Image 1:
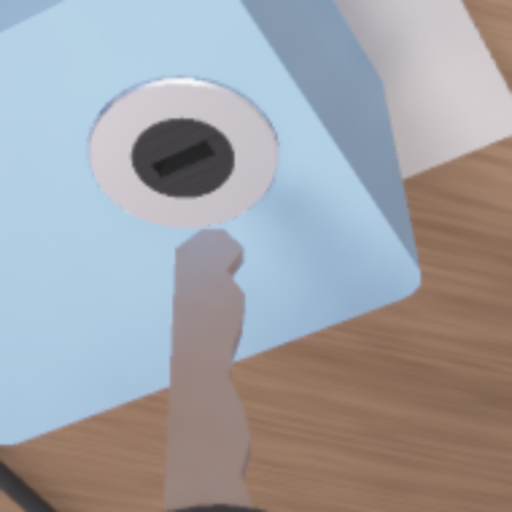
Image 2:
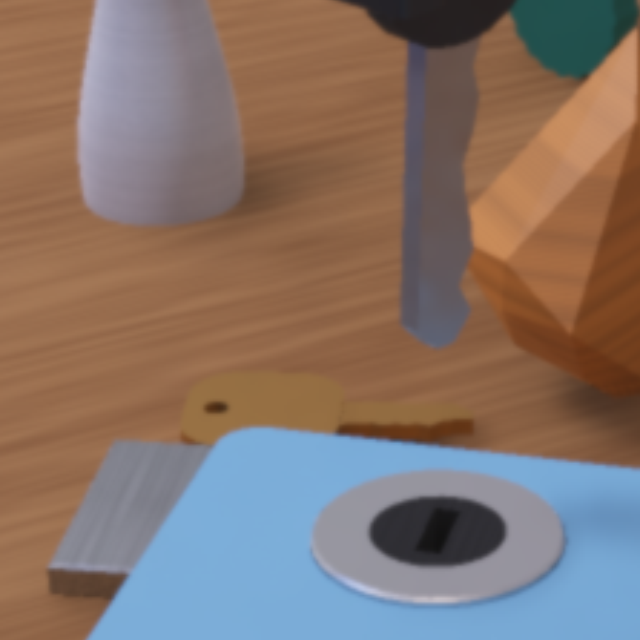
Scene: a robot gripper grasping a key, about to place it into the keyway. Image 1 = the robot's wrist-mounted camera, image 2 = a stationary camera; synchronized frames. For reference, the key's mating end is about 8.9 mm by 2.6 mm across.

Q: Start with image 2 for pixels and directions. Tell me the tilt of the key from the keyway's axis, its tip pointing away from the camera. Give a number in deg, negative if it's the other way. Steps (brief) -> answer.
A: Tip at (437, 341)
30 mm back along its center line: (446, 73)
If it were straight, that would be at (434, 75)
The difference has a component of 2.2 px away from the camera
At about 3.6 px/mm, that's 2.2 / 3.6 = 0.6 mm
Its tail end leans asin(0.6 / 30) = 1° that way, so its tip points toward the camera
=> -1

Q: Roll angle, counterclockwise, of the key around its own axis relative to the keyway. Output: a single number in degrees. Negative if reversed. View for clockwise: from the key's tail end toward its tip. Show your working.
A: Across its tip, its midline runs from (428, 337) to (446, 345)
Matched to the keyway, that would run from (425, 339) to (449, 343)
So it's rolled about 30° clockwise
=> -30

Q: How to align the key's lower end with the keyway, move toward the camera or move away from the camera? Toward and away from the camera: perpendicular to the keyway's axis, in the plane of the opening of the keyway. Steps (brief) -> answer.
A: Image 2: tip at (437, 341), keyway at (437, 530)
Image 1: tip at (212, 236), keyway at (183, 159)
Let g be the gap along the axis, d the offset away from image 2's camera, and s the offset to the right in image 2
s ≈ 0.2 mm
In image 2 it looks 20.1 mm out along the axis: 0.86 g + 0.51 d = 20.1
In image 1 it looks 8.9 mm out along the axis: 0.66 g - 0.57 d + 0.48 s = 8.9
Solving: g = 19.3 mm, d = 6.9 mm
=> toward

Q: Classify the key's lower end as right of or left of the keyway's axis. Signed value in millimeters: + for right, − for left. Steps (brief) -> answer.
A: Tip at (437, 341), keyway at (437, 530)
Gap along the axis ≈ 19.3 mm
Pushed straight in, it lands at (438, 498)
Its miss has a component of 1.5 px right
Scale that way ≈ 9.24 px/mm
Offset = 1.5 / 9.24 = 0.2 mm
=> 0.2

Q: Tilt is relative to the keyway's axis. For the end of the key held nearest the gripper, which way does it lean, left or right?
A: right
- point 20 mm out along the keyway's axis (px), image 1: (171, 268)
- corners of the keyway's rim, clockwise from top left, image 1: (150, 164), (205, 139), (215, 153), (161, 177)
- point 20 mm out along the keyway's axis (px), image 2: (436, 365)
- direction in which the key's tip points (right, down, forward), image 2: [-0.04, 0.89, 0.45]
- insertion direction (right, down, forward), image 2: [0.00, 0.88, 0.47]
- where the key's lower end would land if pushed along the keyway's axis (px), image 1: (218, 133)
